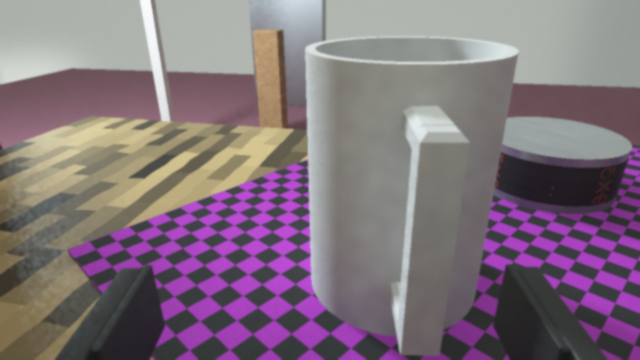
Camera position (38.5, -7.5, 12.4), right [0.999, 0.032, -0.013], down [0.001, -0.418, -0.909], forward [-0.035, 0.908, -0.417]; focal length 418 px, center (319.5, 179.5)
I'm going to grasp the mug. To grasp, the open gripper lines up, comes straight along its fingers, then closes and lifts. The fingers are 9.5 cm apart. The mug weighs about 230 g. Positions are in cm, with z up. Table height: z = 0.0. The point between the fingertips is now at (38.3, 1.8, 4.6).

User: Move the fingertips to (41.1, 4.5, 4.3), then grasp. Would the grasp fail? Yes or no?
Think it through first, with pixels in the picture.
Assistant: Open fingertips: (272, 249) and (552, 248)
Their height above the table: 4.3 cm
Way in: clear.
The fingers overlap it by 2.5 cm from their tips.
Width at the pads: 1.1 cm
Once gripped, the pads press on it head-on.
Weight: about 230 g
Center of mass: (399, 196)
The pads can hold that.
Answer: No

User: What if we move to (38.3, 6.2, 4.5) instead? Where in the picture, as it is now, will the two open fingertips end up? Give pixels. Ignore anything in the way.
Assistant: (204, 218) and (456, 217)

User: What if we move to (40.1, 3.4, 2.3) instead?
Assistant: (241, 319) and (524, 318)

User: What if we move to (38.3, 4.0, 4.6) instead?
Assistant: (185, 250) and (474, 249)

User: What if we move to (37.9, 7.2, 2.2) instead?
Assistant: (208, 253) and (433, 252)

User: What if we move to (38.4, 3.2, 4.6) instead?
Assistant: (179, 265) and (484, 264)

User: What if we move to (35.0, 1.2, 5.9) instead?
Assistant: (19, 268) and (385, 267)
